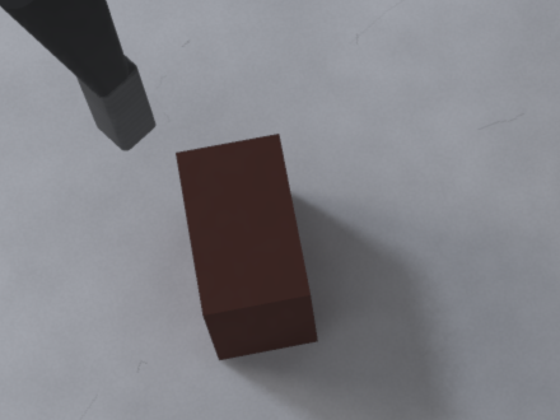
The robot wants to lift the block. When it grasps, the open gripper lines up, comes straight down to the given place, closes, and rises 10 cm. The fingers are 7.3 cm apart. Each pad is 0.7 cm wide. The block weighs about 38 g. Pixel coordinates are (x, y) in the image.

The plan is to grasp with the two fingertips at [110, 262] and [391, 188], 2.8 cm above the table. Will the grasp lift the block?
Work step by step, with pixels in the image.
Way in: clear.
The fingers overlap it by 0.7 cm from their tips.
Width at the pads: 2.6 cm
Once gripped, the pads press on it head-on.
Weight: about 38 g
Center of mass: [248, 249], 0.2 cm horizontally from the middle of where it's gripped
The pads can hold that.
Answer: Yes.
